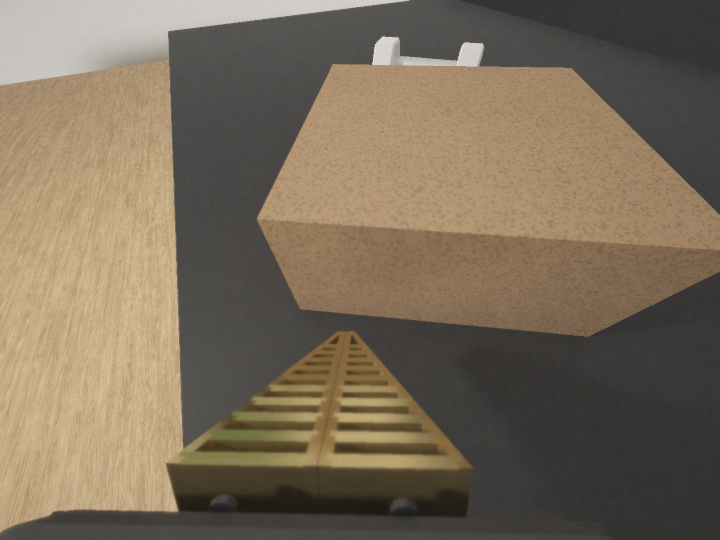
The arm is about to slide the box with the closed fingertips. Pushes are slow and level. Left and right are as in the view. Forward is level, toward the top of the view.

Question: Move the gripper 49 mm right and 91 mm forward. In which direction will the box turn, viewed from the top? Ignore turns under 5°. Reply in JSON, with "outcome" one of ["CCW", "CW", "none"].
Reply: {"outcome": "none"}

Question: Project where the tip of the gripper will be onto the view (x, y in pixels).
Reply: (418, 219)

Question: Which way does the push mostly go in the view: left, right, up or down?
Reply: up

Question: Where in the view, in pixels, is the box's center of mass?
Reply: (443, 181)

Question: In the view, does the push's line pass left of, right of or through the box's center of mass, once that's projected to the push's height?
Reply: Through it

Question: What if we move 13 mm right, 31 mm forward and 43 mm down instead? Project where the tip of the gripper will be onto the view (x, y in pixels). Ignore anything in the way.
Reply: (369, 321)

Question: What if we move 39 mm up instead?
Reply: (340, 311)

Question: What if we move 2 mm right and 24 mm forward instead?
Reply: (351, 302)

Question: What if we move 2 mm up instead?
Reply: (346, 342)
